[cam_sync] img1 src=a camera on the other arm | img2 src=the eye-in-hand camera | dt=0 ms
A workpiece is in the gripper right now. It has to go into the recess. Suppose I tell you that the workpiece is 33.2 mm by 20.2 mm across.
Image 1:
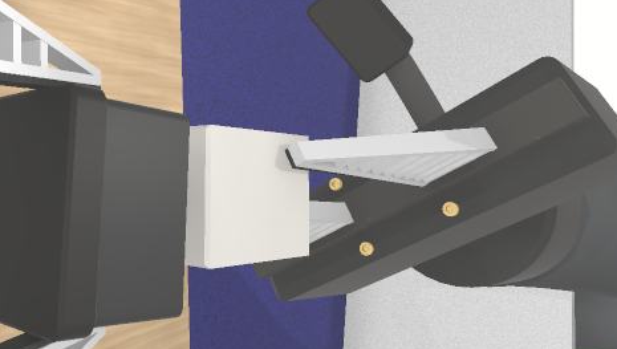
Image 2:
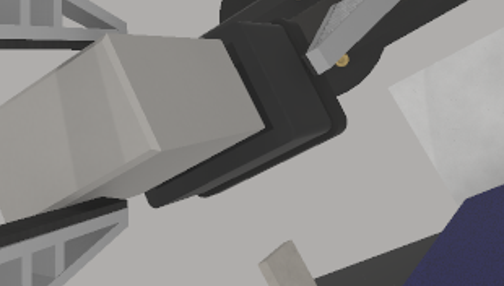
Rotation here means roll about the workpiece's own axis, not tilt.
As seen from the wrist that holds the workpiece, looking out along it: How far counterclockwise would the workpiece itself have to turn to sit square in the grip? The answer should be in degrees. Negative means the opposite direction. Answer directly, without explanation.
-29
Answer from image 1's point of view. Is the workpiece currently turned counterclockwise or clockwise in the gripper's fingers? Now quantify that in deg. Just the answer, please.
clockwise, 29°
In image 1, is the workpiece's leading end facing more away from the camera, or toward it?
toward
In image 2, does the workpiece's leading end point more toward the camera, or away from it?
away
